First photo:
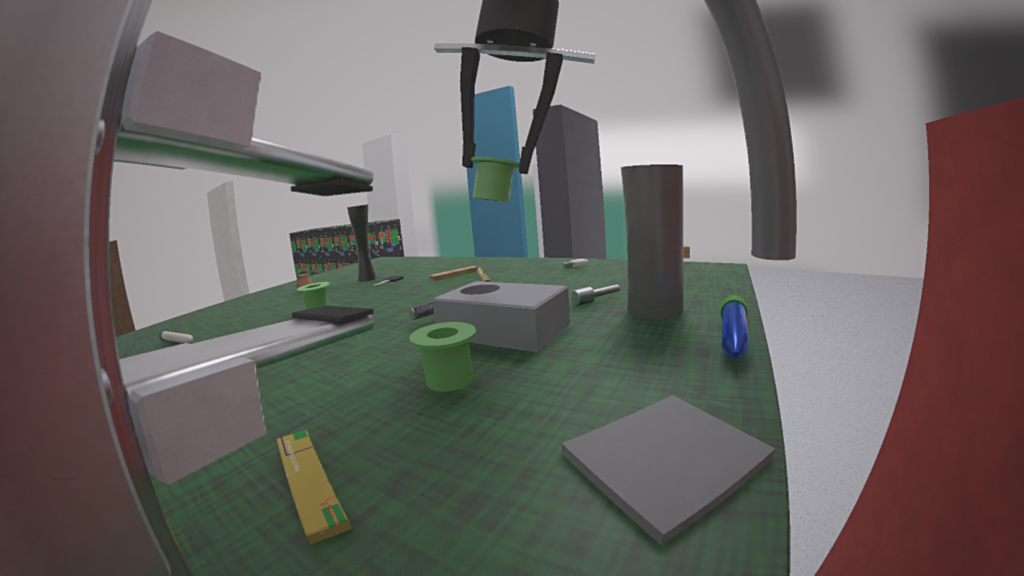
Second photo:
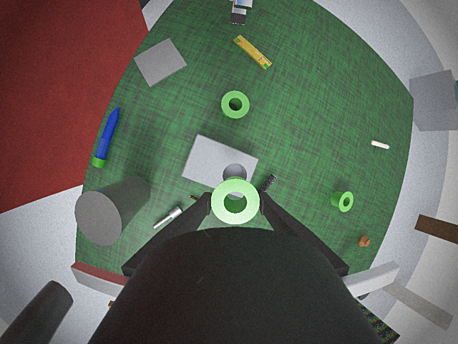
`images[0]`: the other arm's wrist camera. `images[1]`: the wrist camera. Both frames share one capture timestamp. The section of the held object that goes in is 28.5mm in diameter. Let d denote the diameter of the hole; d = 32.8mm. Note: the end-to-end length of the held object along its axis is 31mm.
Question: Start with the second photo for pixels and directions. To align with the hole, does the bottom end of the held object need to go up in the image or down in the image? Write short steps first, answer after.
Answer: Leading end at (235,191), hole at (234,175)
Gap along the axis ≈ 69.7 mm
Pushed straight in, it lands at (224,179)
Its miss has a component of 3.9 px down in the image
Scale that way ≈ 0.76 px/mm
Offset = 3.9 / 0.76 = 5.1 mm
Answer: Up

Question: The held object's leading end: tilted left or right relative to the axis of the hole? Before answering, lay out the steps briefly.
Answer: Leading end at (235,191)
30 mm back along its center line: (235,202)
If it were straight, that would be at (243,198)
The difference has a component of 7.7 px left
At about 1.24 px/mm, that's 7.7 / 1.24 = 6.2 mm
Its tail end leans asin(6.2 / 30) = 12° that way, so its leading end points right
Answer: Right

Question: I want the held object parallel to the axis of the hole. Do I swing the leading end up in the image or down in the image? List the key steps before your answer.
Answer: Leading end at (235,191)
30 mm back along its center line: (235,202)
If it were straight, that would be at (243,198)
The difference has a component of 3.4 px down in the image
At about 1.22 px/mm, that's 3.4 / 1.22 = 2.8 mm
Its tail end leans asin(2.8 / 30) = 5° that way, so its leading end points up in the image
Answer: Down
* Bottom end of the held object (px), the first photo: (490,199)
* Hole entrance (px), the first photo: (480,289)
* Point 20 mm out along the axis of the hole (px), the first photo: (477,264)
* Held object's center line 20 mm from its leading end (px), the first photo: (494,174)
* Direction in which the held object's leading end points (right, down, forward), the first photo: [-0.14, 0.98, 0.18]
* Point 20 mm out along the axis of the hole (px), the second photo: (238,177)
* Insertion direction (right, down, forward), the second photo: [-0.21, -0.07, 0.98]
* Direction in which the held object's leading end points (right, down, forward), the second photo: [0.00, -0.16, 0.99]
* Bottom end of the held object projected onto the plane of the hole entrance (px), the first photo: (498,286)

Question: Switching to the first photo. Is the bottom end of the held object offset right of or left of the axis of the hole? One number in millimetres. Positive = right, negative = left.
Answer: 15.2

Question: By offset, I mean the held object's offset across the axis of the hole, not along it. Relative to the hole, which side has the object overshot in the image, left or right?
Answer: Right

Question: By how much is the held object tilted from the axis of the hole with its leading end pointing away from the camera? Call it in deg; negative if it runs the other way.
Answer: -3

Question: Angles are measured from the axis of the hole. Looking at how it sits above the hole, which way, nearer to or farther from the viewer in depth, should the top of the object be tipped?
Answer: Toward the viewer
